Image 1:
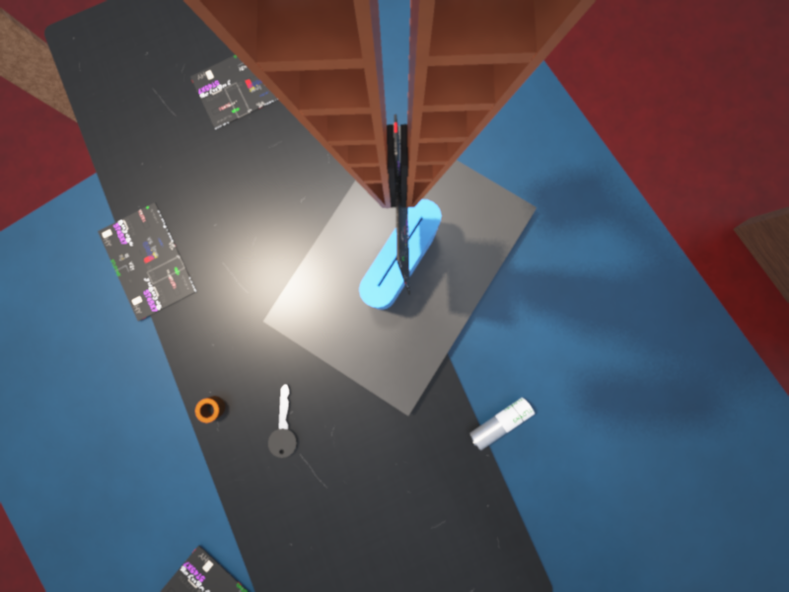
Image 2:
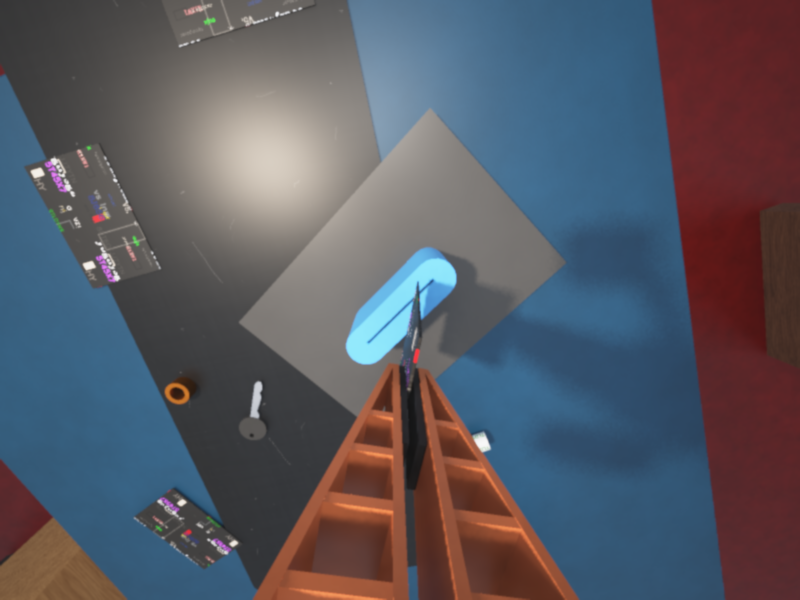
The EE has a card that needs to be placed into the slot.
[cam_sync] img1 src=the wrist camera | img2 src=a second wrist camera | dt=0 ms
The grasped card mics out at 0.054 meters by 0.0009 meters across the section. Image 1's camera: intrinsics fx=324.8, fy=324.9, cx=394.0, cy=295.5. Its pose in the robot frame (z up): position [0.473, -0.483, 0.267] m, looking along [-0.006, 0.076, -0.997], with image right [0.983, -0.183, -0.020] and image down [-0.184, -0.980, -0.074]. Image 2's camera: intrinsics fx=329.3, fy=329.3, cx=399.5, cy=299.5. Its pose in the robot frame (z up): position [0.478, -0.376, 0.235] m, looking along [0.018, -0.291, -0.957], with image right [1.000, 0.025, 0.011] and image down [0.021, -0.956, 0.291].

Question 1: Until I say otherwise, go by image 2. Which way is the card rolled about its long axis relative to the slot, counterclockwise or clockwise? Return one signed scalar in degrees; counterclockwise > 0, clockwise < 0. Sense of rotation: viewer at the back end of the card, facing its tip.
33

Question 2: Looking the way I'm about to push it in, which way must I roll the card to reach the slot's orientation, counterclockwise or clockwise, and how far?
Clockwise, 33°.

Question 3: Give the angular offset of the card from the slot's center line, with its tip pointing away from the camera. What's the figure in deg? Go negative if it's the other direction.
4

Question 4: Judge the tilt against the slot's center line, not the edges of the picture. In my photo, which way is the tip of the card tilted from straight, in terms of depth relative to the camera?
Away from the camera

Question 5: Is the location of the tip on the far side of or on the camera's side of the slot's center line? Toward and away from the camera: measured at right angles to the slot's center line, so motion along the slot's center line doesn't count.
far side

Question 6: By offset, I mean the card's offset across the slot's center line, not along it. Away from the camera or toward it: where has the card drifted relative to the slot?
Away from it

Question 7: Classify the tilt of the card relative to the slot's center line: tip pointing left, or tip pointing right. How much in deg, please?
right, 3°
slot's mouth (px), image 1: (400, 251)
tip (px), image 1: (408, 250)
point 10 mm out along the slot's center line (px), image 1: (400, 248)
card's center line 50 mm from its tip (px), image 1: (403, 222)
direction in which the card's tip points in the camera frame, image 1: [0.09, 0.13, 0.99]
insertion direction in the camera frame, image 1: [0.02, 0.07, 1.00]
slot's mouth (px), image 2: (400, 312)
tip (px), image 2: (407, 330)
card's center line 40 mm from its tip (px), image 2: (405, 360)
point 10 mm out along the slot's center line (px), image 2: (400, 318)
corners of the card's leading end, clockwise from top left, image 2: (416, 283), (418, 283), (399, 373), (397, 373)
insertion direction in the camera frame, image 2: [-0.01, -0.29, 0.96]
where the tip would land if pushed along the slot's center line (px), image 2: (406, 319)
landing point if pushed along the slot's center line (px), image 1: (407, 256)
